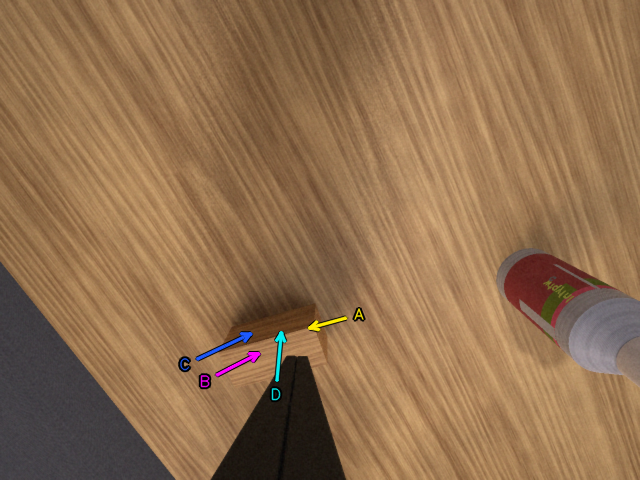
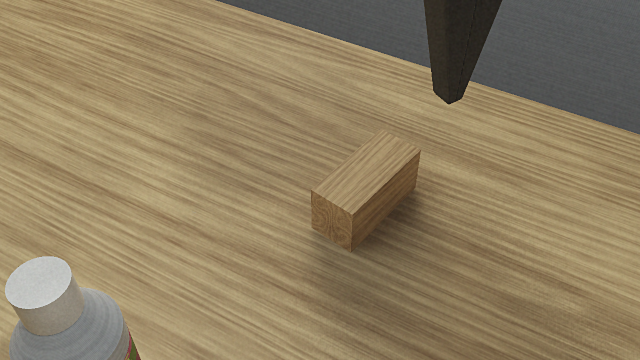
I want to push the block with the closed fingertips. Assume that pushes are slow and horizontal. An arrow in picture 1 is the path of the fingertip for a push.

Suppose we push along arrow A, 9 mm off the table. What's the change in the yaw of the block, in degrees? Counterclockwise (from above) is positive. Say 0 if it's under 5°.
0
